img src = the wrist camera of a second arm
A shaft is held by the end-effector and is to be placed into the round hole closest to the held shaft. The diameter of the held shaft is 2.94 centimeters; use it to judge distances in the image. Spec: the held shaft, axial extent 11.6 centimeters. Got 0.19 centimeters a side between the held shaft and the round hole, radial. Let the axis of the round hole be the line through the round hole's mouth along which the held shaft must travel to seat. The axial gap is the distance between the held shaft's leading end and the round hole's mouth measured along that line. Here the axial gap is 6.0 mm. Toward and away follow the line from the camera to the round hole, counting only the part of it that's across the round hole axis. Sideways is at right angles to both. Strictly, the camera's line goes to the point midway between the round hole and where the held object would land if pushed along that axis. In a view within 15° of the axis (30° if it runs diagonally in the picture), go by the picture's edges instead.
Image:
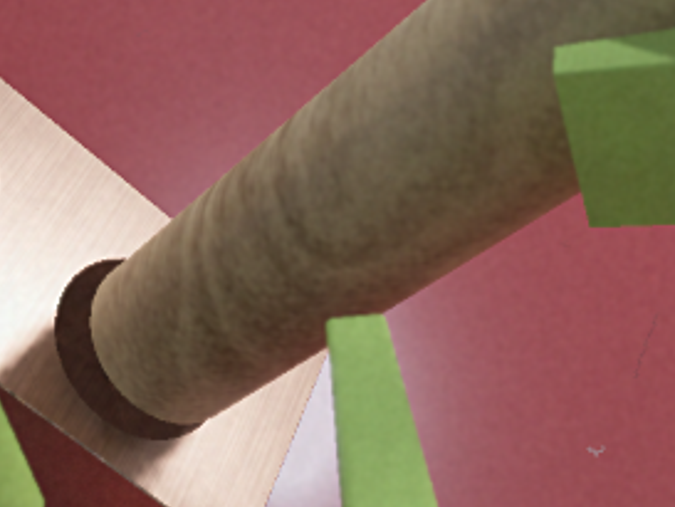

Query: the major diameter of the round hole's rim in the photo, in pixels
197 px
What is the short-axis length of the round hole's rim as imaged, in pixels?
152 px
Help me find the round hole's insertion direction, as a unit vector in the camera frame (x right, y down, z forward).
[-0.60, 0.40, 0.69]
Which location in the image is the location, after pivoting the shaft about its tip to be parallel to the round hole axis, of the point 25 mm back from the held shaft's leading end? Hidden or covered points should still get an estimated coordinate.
(257, 275)
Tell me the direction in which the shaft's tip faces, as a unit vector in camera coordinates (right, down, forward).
[-0.60, 0.40, 0.69]
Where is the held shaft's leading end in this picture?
(169, 339)
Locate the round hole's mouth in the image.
(143, 346)
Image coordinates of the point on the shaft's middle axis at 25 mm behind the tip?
(257, 275)
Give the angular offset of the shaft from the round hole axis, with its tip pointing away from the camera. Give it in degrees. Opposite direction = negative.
0
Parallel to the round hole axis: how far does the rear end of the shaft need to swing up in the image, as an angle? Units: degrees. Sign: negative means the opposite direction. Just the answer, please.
0
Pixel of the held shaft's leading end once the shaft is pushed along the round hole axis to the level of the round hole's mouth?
(151, 353)
